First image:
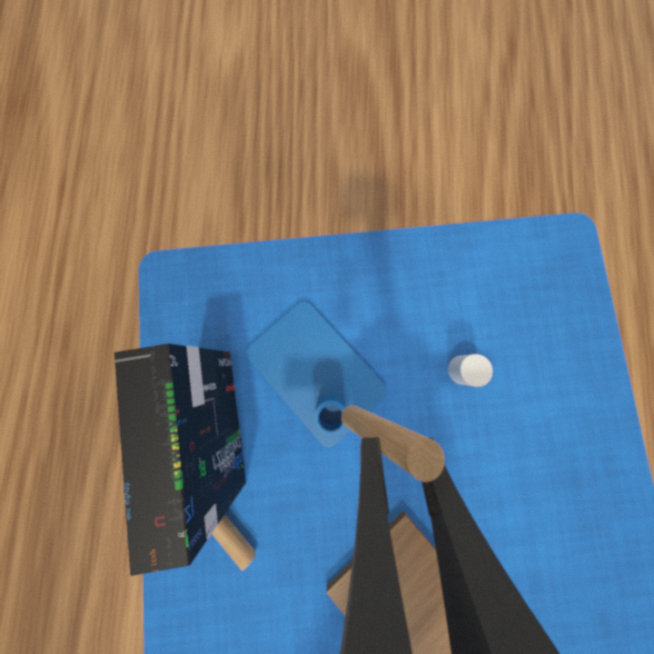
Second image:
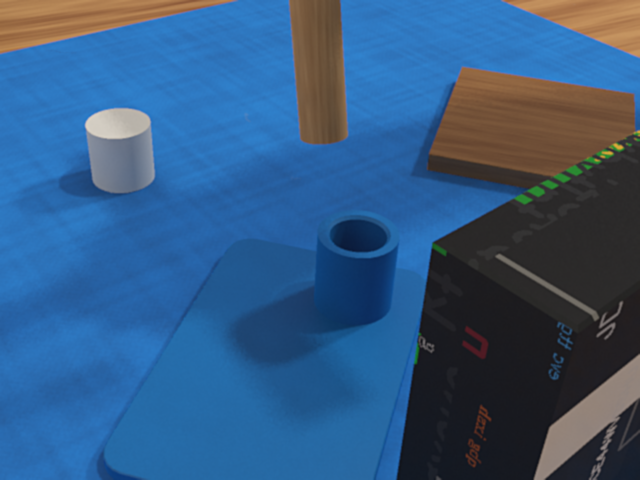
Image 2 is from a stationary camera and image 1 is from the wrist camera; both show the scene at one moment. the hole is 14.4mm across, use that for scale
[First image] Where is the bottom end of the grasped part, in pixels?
(352, 416)
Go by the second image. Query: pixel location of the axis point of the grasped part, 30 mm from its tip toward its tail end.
(315, 8)
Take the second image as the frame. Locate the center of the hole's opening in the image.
(358, 233)
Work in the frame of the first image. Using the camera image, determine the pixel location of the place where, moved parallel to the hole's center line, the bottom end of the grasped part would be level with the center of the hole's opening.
(348, 410)
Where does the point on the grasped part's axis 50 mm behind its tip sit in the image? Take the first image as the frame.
(392, 440)
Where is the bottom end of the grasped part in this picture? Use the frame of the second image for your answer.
(323, 136)
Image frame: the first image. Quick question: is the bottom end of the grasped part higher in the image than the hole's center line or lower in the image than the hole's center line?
higher
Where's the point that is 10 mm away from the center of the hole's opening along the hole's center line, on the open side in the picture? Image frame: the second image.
(361, 199)
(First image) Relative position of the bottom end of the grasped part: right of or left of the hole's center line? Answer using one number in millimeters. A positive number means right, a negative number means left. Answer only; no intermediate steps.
11
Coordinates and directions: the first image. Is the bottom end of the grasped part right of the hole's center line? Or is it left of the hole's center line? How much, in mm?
right, 11 mm
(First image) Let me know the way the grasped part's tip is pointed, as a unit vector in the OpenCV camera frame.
[-0.20, 0.13, 0.97]
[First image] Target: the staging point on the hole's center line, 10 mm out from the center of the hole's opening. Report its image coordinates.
(331, 421)
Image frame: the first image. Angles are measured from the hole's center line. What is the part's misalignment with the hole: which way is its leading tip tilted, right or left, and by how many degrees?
Left, 12 degrees
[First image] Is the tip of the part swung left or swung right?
It's swung left.
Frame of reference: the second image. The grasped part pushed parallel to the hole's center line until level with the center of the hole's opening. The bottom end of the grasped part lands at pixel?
(319, 216)
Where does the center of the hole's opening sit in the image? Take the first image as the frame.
(330, 418)
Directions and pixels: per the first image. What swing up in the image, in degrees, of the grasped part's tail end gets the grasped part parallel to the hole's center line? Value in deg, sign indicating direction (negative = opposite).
0
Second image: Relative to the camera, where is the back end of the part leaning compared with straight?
Away from the camera
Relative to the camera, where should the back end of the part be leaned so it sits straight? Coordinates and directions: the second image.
Toward the camera
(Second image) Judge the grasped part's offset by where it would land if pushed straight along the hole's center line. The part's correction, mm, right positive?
10 mm
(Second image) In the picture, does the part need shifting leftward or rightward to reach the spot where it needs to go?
It needs shifting rightward.
